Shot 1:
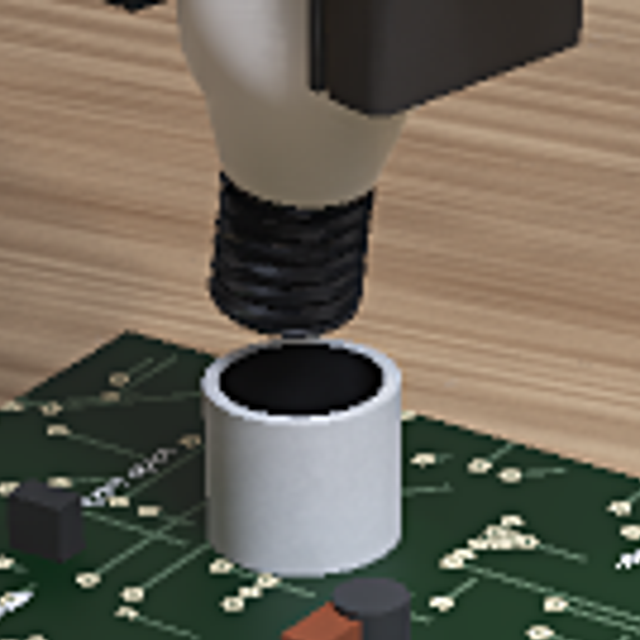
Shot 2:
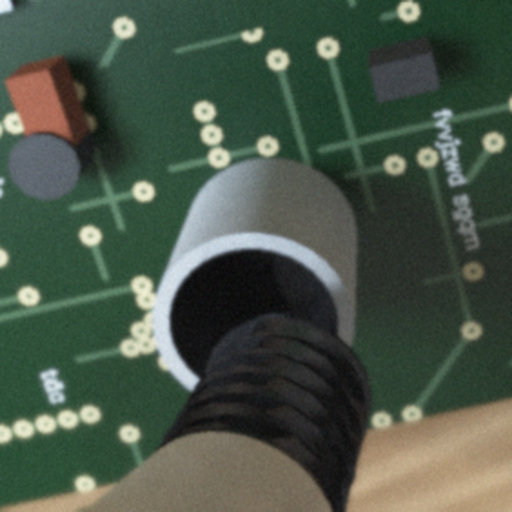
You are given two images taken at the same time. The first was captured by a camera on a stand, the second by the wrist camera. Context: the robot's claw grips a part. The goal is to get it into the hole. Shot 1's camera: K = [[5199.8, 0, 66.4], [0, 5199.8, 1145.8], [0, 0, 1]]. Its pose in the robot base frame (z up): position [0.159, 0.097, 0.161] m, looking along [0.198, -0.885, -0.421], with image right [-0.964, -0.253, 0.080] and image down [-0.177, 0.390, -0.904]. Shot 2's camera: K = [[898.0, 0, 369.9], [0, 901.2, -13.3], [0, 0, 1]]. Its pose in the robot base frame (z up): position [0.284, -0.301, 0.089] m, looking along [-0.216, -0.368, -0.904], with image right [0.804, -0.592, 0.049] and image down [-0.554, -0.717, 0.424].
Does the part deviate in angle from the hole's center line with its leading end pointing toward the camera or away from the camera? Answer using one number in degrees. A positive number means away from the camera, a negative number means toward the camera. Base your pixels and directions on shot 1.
+9
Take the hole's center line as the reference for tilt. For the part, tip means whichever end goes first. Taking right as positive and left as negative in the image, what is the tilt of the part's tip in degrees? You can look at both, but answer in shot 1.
-6°
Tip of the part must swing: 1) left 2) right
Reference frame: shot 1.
2
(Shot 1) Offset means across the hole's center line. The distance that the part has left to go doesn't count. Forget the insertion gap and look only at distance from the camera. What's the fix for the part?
Move it toward the camera.
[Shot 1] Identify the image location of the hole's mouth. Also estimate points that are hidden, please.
(301, 379)
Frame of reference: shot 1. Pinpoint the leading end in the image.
(284, 298)
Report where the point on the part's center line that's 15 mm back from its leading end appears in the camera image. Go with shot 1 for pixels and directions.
(301, 153)
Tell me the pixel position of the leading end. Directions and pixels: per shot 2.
(291, 386)
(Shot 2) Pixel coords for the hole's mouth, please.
(253, 324)
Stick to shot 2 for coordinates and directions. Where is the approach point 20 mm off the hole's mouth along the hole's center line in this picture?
(215, 509)
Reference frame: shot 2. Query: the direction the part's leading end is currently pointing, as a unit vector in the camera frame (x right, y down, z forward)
[0.19, -0.23, 0.96]
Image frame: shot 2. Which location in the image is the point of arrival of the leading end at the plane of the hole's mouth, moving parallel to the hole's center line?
(297, 338)
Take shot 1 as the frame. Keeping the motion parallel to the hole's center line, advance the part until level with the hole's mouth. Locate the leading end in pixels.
(285, 361)
